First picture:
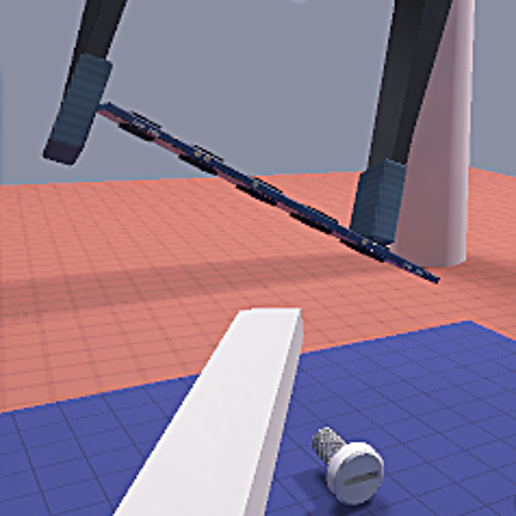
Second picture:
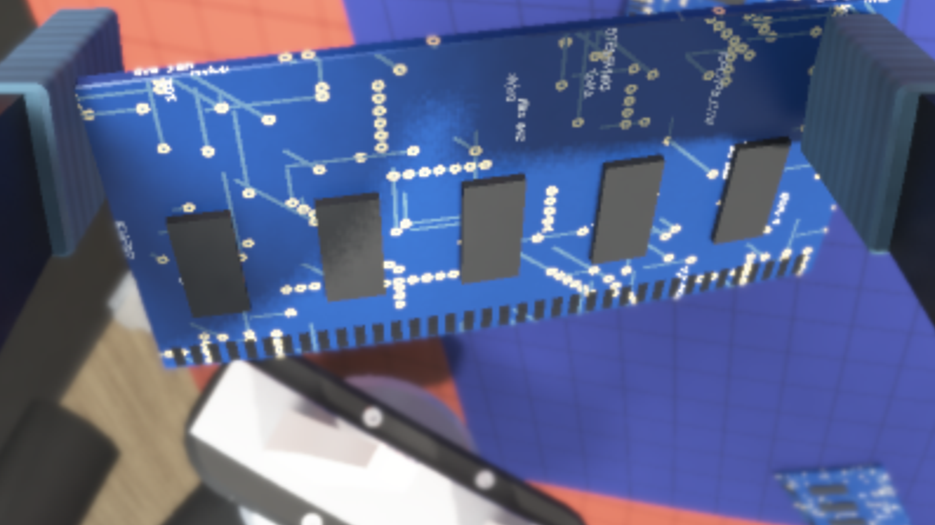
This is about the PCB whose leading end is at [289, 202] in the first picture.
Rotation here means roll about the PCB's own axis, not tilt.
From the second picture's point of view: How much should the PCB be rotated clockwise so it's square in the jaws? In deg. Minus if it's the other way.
+10

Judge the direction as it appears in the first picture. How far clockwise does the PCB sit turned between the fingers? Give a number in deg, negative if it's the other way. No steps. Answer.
+10

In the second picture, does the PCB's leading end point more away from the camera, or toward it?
Away
